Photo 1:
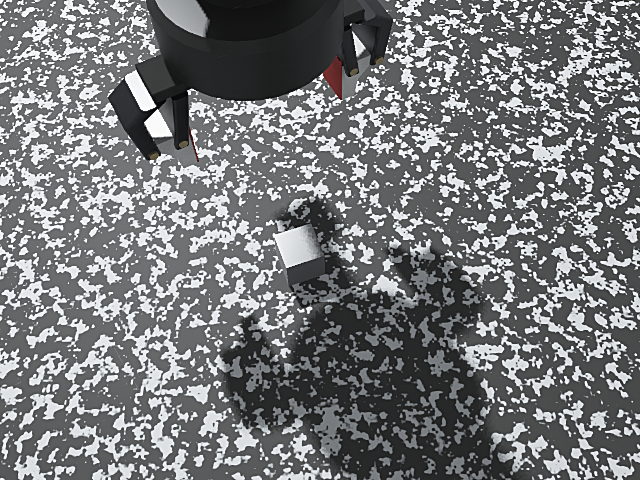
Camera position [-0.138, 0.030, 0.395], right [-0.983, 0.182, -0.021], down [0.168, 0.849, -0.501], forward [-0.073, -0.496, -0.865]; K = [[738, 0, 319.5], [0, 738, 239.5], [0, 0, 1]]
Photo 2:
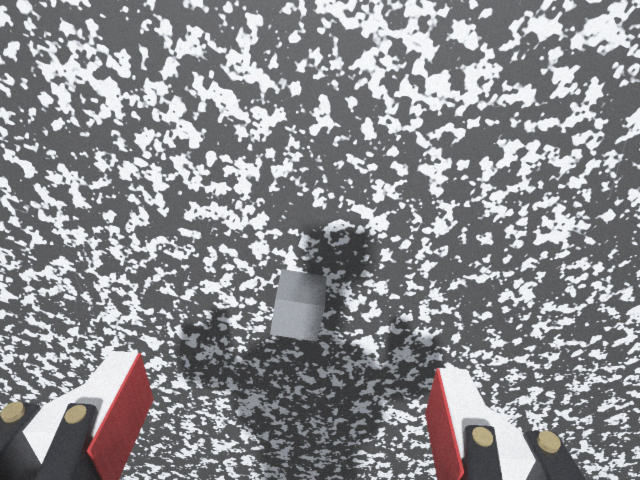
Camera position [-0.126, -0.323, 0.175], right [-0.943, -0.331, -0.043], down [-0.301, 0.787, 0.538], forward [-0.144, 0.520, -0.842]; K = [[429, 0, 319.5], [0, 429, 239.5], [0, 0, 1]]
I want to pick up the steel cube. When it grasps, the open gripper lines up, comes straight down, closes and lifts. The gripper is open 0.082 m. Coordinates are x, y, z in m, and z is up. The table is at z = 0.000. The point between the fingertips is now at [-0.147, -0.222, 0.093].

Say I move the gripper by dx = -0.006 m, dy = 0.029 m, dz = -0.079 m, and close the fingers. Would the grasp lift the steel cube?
Yes.

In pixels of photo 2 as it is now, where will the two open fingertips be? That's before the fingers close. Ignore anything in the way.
[215, 285] and [384, 293]

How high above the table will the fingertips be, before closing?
0.014 m
